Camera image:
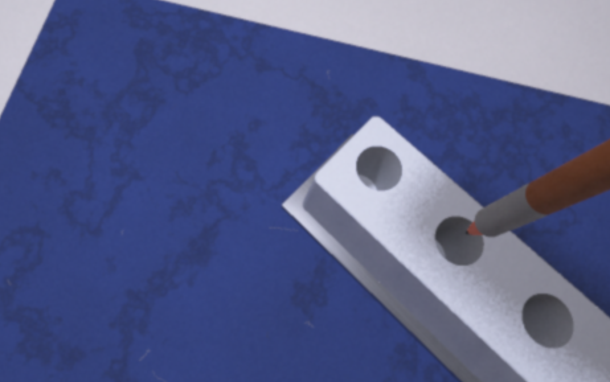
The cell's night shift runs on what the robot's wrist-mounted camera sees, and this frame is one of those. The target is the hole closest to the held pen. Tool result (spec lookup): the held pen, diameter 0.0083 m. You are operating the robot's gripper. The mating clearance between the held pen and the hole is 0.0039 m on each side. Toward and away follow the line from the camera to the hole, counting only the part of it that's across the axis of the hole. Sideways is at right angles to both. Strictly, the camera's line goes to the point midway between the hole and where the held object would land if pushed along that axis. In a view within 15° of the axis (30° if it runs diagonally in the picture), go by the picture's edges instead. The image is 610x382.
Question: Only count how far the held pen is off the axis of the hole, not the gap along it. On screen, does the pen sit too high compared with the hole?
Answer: Yes

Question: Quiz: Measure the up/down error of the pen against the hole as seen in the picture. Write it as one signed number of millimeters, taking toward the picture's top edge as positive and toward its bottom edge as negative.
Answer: +1.0 mm
